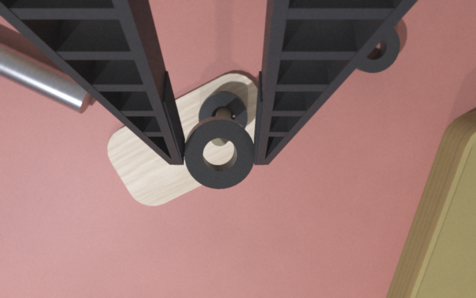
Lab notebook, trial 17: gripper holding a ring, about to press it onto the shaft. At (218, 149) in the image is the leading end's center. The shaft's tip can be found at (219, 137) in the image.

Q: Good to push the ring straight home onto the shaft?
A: No. Tilt the ring's back end 6 degrees left and 4 degrees down in the image, pivoting on its leading end. Then slide it straight on.
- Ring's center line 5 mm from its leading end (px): (219, 152)
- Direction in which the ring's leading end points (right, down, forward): [-0.11, -0.19, 0.98]
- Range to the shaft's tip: 14.9 cm
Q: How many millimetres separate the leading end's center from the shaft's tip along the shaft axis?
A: Hard to tell from nearly end-on: probably 7 to 23 mm. A side view would settle it.
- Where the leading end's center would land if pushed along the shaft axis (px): (219, 140)
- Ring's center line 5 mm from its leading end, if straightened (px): (217, 153)
